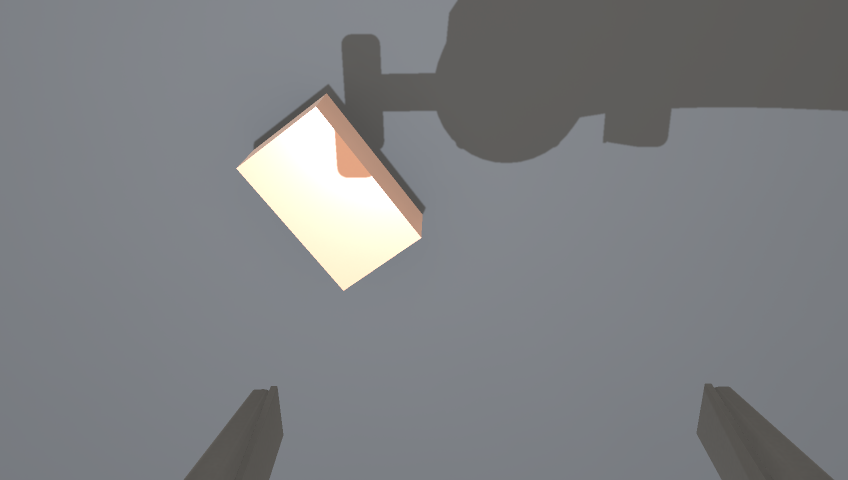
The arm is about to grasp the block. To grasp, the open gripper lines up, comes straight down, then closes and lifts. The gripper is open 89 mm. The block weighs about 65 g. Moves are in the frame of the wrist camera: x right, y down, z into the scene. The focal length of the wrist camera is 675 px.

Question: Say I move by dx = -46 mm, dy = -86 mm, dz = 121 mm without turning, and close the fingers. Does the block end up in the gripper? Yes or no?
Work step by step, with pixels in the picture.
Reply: Open fingertips: (229, 113) and (455, 110)
Their height above the table: 17 mm
Way in: clear.
The fingers overlap it by 10 mm from their tips.
They meet a corner or a slope.
That's too steep for friction to hold.
Answer: No

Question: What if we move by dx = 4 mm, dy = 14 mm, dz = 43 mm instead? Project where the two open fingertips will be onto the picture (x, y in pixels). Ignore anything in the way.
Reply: (328, 421) and (651, 420)

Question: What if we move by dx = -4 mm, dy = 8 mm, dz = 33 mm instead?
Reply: (290, 410) and (630, 408)
